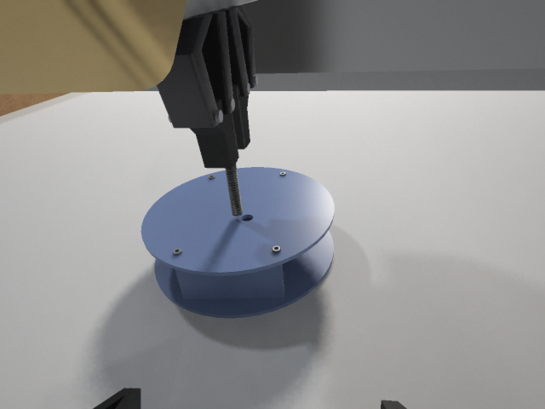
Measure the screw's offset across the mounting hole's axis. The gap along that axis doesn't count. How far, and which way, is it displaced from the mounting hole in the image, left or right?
4.8 mm left
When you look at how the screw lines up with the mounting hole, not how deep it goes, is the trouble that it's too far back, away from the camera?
Yes
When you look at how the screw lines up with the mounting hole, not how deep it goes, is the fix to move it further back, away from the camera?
No
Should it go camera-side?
Yes.
